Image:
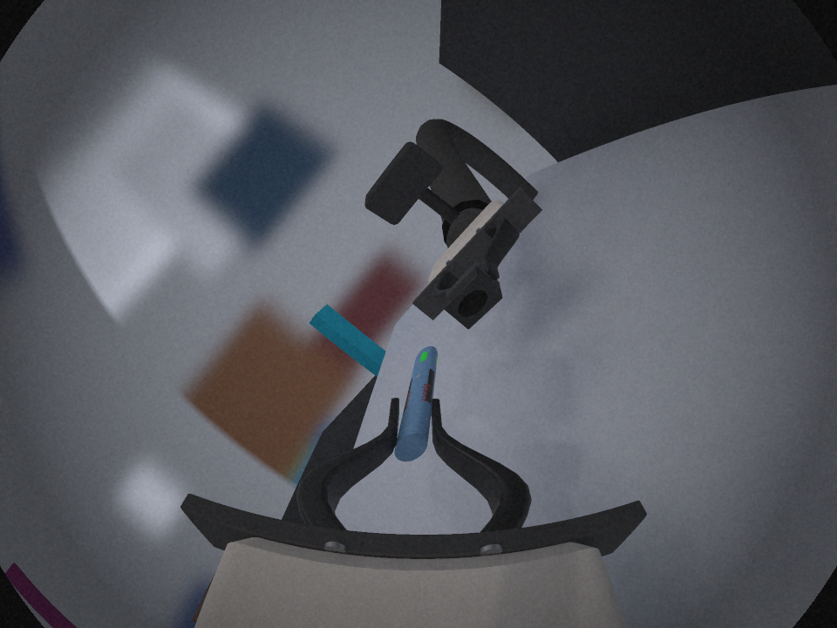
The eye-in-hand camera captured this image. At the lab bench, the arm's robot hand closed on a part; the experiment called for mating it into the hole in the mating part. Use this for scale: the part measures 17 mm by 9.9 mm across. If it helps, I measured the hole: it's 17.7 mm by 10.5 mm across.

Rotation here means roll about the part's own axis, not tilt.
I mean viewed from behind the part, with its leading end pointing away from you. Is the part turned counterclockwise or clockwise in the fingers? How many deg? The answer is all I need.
25.9° clockwise
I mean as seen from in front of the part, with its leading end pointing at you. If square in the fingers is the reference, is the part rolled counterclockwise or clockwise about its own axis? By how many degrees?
25.9° counterclockwise
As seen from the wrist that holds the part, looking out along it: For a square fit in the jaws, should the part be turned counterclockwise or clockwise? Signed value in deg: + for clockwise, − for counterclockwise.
-25.9
